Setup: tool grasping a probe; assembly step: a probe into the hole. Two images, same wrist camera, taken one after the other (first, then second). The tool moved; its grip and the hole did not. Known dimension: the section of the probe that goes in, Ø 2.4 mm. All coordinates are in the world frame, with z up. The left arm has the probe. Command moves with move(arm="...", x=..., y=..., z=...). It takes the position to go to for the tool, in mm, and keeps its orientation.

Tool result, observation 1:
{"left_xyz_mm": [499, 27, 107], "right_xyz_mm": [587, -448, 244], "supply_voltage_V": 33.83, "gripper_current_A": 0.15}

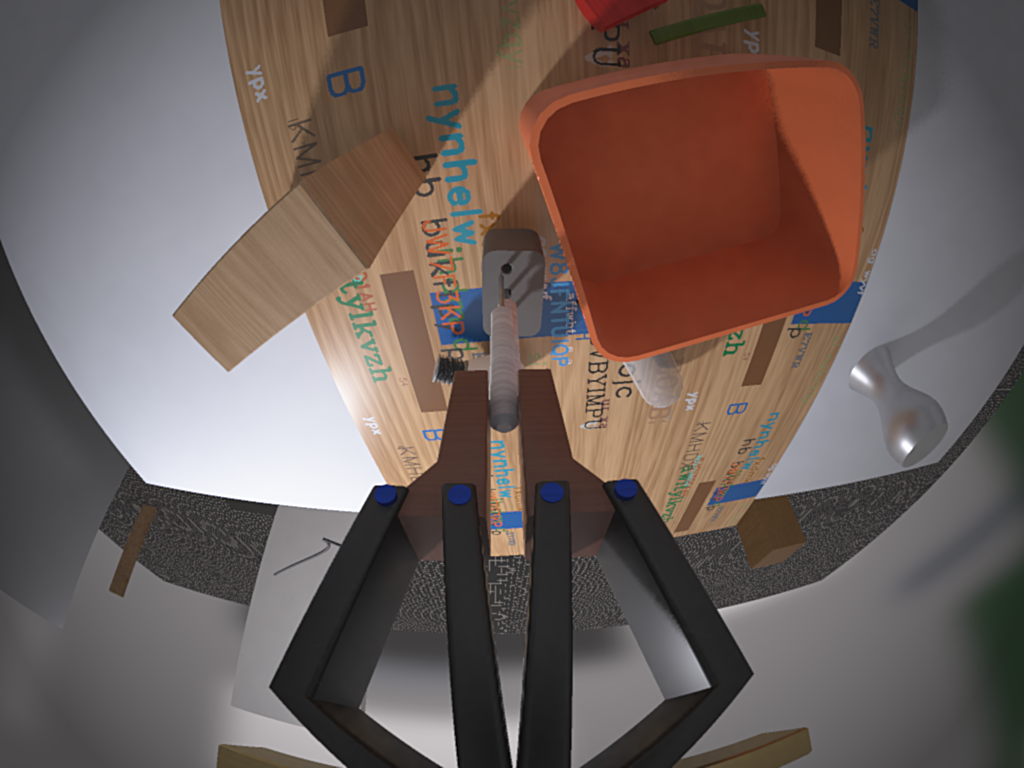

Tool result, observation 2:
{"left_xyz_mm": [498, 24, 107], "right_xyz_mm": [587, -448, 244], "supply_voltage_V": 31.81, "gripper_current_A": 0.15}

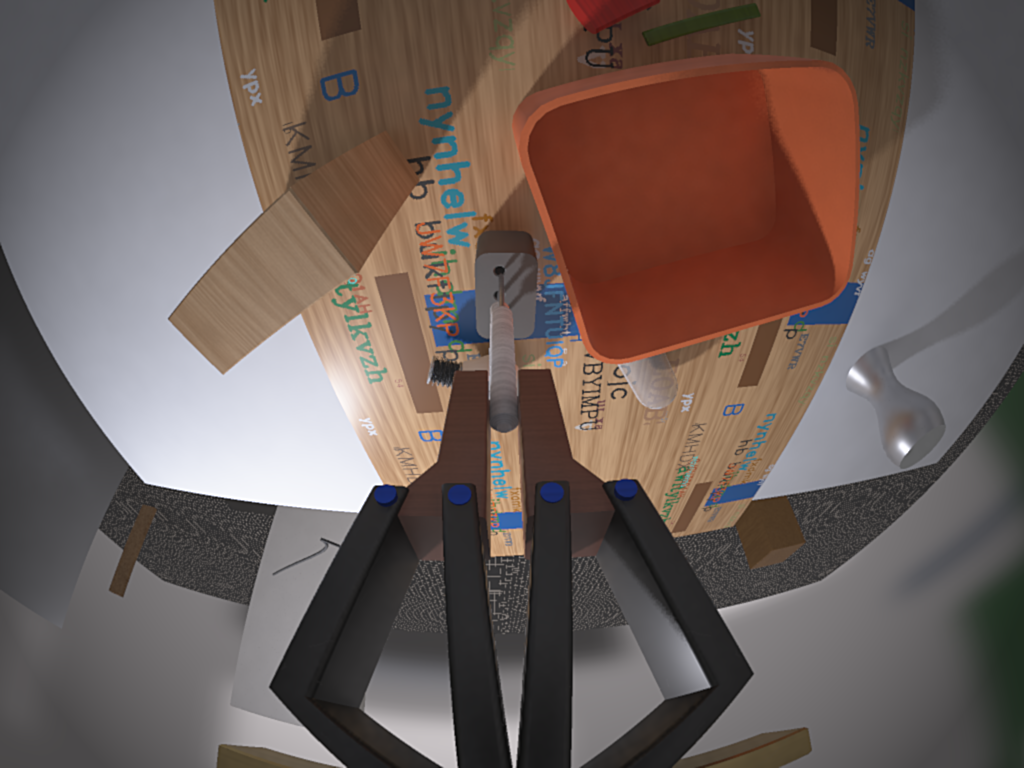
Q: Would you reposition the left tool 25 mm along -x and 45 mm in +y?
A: move(arm="left", x=473, y=69, z=107)
